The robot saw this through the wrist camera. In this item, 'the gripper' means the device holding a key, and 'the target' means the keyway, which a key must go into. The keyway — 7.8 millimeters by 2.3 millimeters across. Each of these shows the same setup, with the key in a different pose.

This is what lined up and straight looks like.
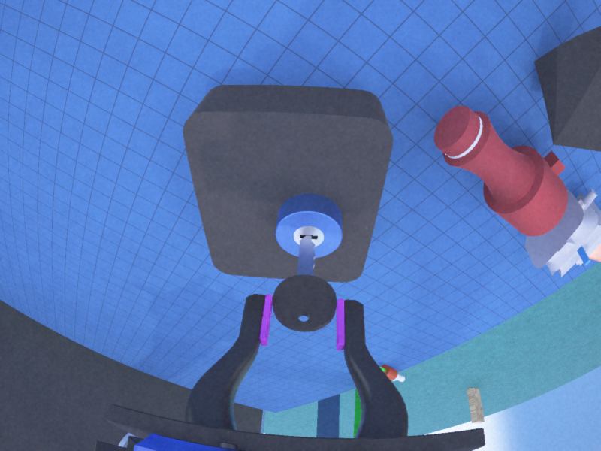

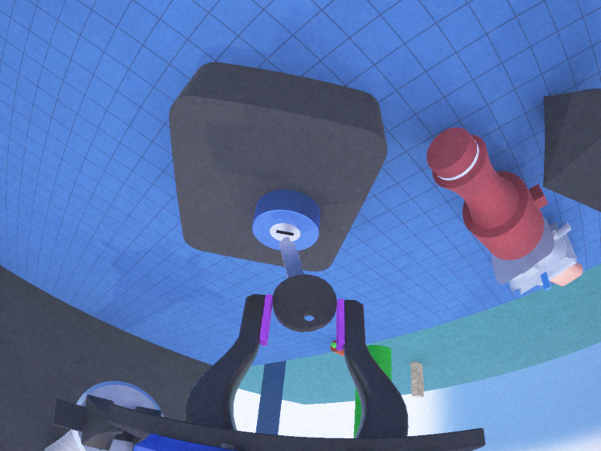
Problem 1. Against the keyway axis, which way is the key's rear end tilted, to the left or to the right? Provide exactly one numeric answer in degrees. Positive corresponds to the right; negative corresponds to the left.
17
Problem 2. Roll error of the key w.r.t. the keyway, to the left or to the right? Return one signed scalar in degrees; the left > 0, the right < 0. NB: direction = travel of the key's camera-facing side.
10
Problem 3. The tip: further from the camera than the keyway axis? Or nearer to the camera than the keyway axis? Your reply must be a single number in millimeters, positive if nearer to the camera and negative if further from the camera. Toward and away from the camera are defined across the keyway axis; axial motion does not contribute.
-2

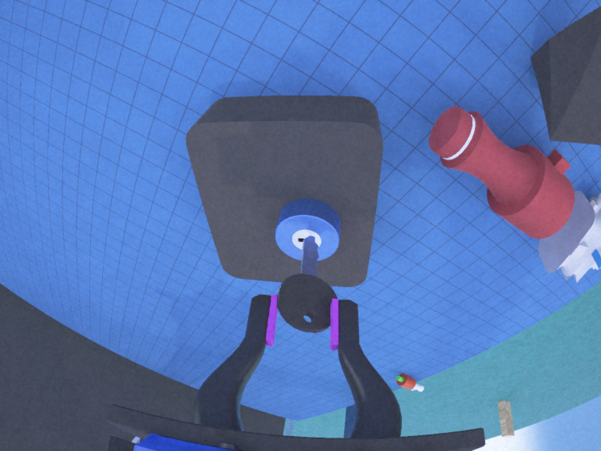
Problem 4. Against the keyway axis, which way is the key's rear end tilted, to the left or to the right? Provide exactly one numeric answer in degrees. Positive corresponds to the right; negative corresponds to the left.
4
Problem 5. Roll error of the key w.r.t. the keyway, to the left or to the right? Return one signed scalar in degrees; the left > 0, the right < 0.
-23
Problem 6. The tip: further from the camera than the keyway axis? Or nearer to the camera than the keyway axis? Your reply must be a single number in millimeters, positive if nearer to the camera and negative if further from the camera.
5

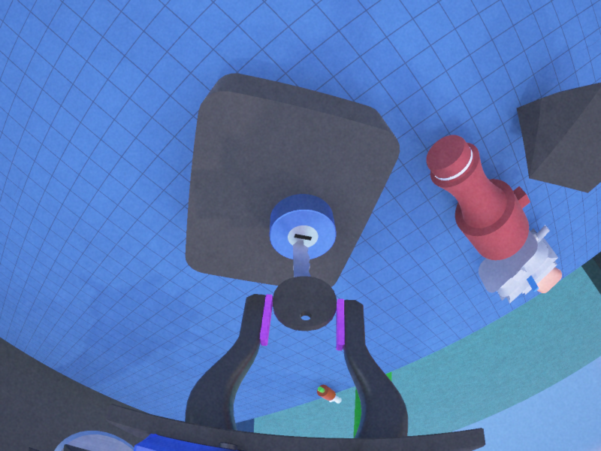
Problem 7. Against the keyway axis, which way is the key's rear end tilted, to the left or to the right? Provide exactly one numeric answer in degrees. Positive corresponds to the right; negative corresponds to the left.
0
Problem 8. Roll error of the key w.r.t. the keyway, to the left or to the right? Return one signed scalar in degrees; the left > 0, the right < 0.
14
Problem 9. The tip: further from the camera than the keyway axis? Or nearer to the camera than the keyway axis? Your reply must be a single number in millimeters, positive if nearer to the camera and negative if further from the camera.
-3

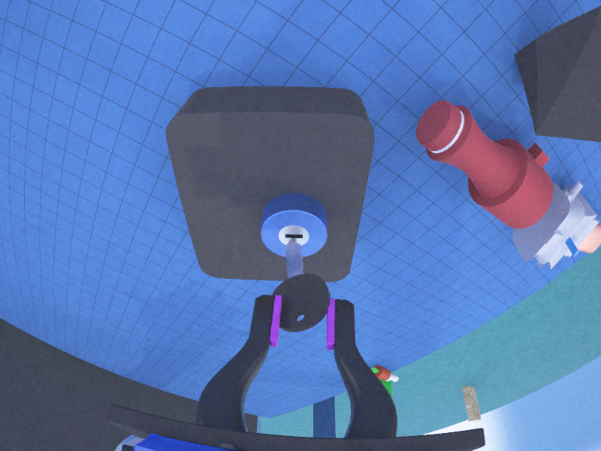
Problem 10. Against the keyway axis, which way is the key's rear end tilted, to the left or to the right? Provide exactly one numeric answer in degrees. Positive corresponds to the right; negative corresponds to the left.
5
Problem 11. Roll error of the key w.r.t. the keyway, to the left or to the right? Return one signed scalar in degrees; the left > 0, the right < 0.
24
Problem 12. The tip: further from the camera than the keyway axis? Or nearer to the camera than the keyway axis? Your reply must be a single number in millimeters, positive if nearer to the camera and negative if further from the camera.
-2

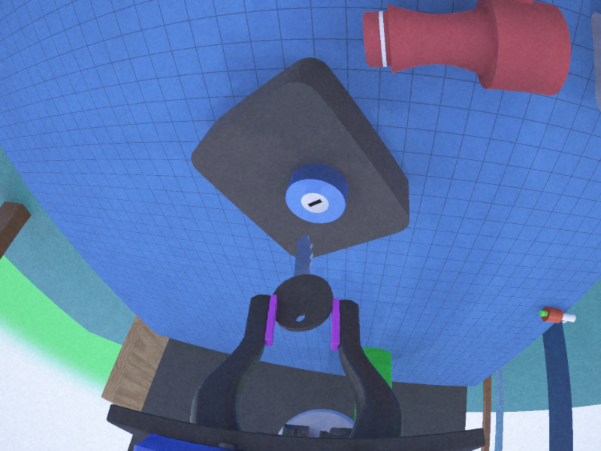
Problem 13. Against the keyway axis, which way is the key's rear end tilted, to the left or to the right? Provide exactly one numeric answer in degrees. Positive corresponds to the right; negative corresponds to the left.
8
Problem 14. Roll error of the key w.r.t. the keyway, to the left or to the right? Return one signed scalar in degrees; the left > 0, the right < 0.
-22
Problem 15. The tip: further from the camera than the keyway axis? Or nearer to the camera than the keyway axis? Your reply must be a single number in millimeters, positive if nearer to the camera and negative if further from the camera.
0

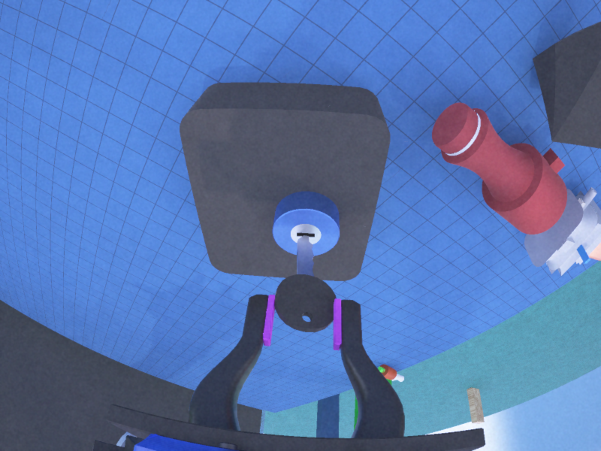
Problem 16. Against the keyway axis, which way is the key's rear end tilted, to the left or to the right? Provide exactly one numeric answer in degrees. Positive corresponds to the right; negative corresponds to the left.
3
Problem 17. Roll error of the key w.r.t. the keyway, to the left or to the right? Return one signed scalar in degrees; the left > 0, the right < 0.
-14
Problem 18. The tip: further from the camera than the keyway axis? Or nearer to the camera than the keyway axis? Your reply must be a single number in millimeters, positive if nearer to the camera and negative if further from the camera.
-1

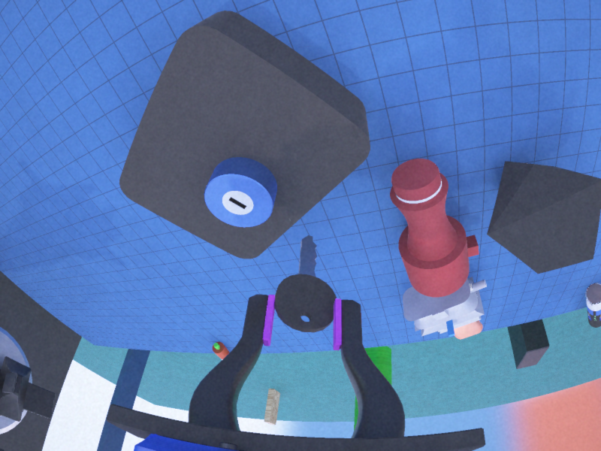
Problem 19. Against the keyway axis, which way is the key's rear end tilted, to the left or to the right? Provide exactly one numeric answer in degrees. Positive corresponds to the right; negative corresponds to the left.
2
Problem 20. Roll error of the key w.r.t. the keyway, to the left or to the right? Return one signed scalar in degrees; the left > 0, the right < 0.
22
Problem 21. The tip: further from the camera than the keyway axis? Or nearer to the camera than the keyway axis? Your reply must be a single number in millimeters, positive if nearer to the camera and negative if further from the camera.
-11
